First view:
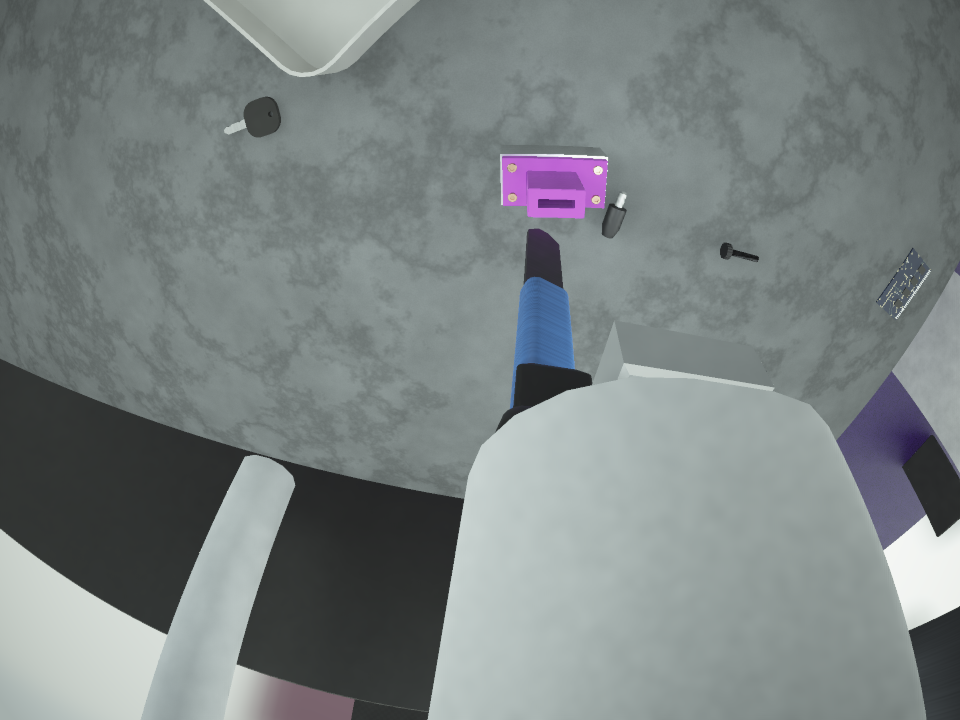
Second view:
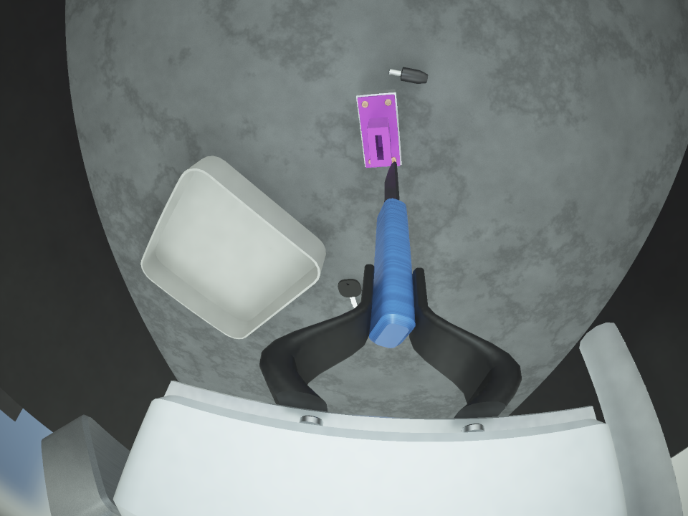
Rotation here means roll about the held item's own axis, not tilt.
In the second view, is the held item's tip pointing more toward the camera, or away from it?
Away
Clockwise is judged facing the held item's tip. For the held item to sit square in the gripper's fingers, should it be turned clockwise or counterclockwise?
Clockwise
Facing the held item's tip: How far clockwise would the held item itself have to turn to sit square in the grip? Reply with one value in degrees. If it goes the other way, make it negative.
19
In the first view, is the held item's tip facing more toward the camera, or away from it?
Away
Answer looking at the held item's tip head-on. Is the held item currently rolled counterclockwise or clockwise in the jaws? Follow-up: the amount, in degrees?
19° counterclockwise
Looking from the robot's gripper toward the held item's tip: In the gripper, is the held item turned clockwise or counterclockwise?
Clockwise
